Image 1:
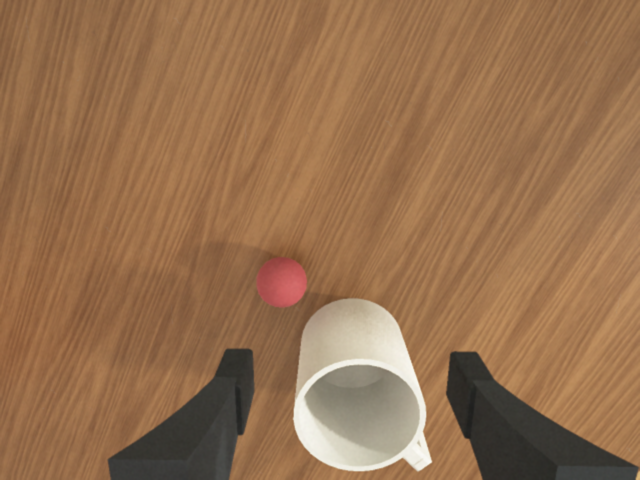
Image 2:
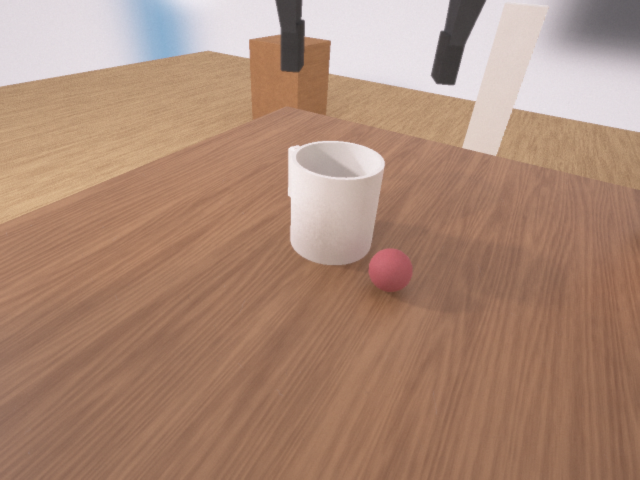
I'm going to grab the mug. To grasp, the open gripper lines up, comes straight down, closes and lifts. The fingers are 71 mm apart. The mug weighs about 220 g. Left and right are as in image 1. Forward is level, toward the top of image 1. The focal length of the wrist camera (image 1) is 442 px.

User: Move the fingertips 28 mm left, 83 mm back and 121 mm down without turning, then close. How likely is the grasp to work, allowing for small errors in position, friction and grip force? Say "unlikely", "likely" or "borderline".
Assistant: likely
